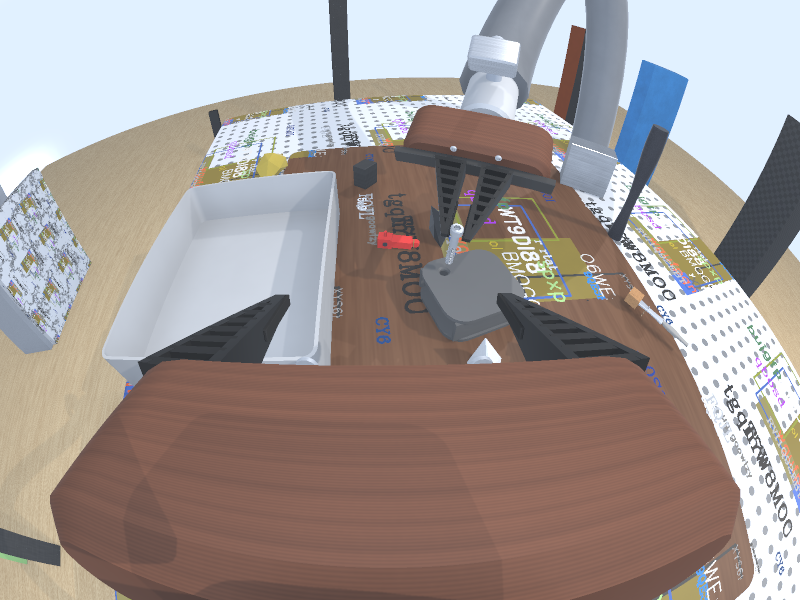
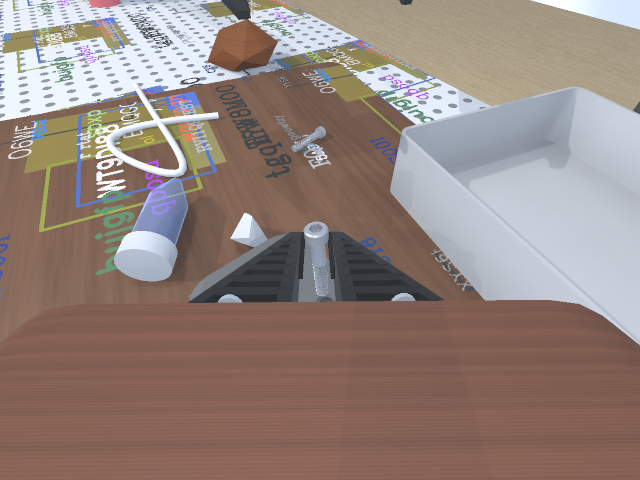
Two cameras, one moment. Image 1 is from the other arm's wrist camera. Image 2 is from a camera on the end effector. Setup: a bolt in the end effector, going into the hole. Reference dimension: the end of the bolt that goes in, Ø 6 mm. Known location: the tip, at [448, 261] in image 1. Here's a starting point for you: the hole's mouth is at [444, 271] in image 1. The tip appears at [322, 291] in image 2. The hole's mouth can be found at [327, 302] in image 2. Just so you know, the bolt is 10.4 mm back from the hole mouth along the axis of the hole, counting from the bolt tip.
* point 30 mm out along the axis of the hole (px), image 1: [448, 241]
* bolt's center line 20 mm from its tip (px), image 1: [453, 244]
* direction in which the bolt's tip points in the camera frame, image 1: [-0.05, 0.54, 0.84]
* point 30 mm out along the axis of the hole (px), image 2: [328, 263]
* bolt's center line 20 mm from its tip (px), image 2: [319, 259]
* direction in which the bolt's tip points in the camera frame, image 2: [0.07, 0.74, 0.67]
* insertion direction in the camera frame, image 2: [0.00, 0.66, 0.75]
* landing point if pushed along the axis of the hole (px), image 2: [322, 303]
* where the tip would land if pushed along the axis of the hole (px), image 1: [447, 271]
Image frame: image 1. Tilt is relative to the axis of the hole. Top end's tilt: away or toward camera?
toward
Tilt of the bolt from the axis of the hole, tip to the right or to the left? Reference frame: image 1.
left
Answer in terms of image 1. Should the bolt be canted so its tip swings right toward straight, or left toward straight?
Right
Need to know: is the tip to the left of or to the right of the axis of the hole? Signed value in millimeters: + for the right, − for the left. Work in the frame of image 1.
2
